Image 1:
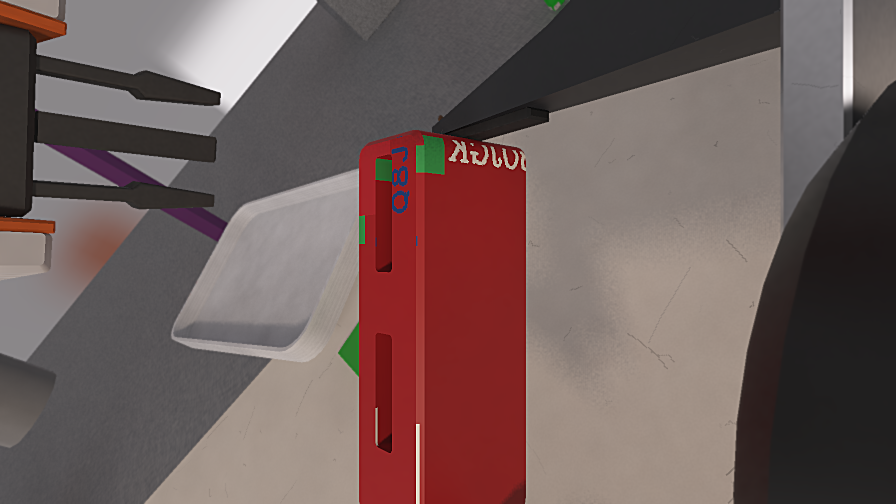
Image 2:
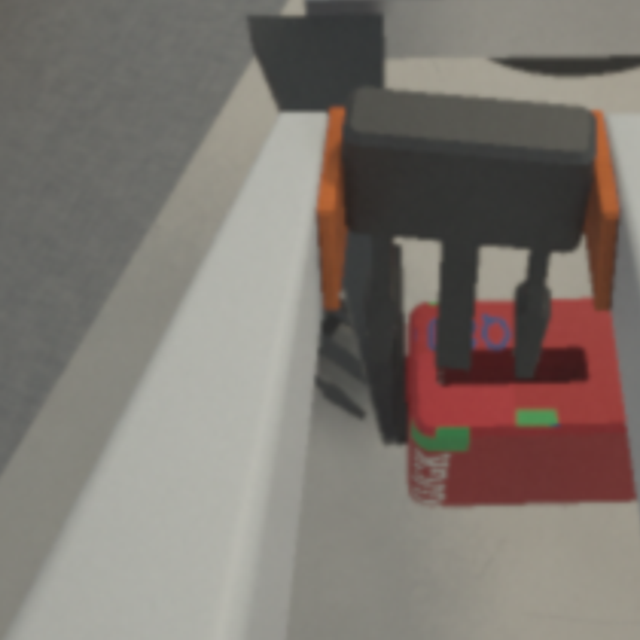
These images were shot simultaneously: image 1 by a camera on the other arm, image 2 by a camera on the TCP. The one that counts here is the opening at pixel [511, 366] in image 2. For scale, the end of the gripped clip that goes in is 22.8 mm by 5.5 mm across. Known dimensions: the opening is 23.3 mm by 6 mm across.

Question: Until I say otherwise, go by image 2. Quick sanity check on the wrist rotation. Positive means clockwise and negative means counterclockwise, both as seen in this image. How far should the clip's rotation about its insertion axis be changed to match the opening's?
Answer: -8°
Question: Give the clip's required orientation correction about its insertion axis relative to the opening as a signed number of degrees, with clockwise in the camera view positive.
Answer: -8°
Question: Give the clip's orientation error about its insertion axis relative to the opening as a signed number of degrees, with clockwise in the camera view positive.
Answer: 8°
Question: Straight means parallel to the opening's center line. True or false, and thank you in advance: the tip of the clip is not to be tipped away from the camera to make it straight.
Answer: False
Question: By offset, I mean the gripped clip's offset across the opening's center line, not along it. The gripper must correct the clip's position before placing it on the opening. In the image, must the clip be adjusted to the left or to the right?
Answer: To the right
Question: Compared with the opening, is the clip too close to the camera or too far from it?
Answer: Too close
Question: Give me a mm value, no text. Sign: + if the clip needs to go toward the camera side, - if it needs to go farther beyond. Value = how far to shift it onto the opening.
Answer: -14
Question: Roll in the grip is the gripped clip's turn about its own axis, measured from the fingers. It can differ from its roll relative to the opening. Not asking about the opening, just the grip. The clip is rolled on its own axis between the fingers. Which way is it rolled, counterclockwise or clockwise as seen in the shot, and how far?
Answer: Clockwise, 5°
